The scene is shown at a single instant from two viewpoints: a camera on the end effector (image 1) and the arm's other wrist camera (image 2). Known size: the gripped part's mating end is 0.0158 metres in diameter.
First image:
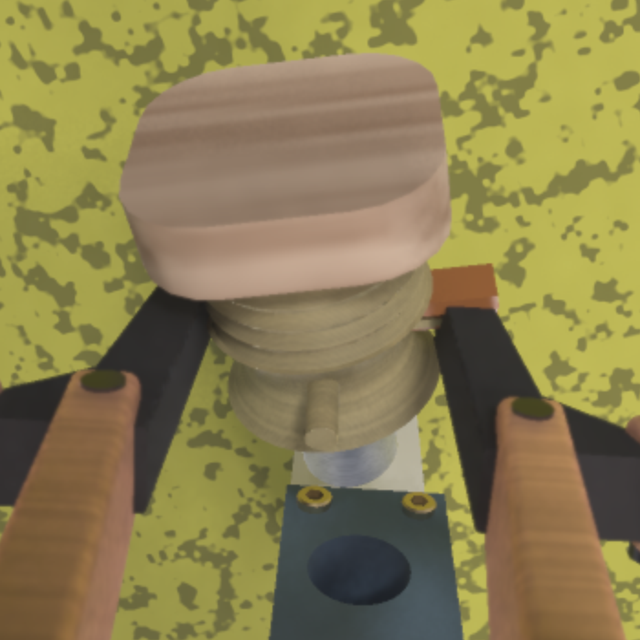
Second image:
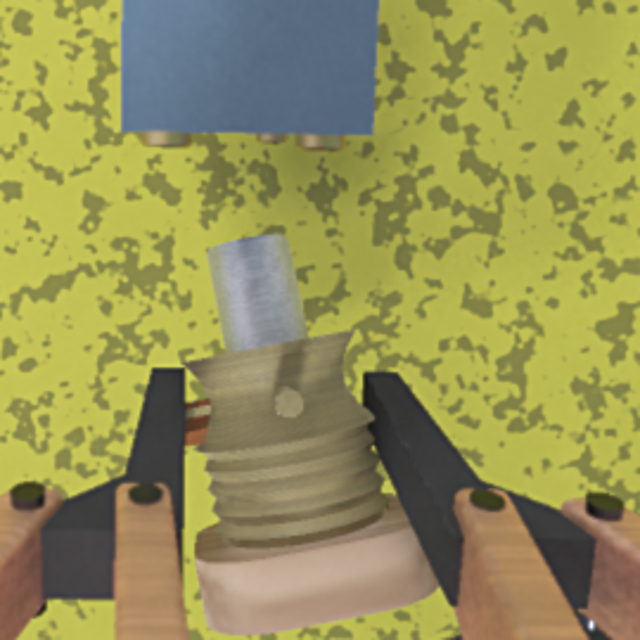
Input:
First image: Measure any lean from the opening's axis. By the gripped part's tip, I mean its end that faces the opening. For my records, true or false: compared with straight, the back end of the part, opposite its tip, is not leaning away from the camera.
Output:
True

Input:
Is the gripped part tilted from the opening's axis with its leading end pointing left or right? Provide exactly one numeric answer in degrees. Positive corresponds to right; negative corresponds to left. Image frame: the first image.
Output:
11

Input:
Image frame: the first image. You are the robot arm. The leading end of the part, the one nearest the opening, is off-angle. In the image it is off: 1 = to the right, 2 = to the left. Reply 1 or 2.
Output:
1

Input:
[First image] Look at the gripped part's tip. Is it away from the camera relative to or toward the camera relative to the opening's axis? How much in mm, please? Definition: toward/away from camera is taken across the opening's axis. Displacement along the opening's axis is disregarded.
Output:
away, 4.1 mm

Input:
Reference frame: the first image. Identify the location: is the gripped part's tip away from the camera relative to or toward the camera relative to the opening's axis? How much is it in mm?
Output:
away, 4.1 mm
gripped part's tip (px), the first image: (351, 451)
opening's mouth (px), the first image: (359, 568)
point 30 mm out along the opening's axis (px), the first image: (373, 419)
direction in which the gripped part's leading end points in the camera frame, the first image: [0.11, 0.76, 0.64]
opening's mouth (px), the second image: (234, 133)
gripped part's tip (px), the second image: (246, 243)
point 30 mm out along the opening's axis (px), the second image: (230, 293)
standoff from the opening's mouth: 21.0 mm
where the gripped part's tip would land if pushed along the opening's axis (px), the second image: (249, 133)
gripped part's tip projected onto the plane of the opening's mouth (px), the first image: (342, 551)

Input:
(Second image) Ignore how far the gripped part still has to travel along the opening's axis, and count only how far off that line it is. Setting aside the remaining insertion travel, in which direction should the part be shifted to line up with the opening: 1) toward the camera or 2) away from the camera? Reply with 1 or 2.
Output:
1

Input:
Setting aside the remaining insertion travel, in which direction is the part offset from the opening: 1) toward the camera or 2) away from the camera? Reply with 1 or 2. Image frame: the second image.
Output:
2
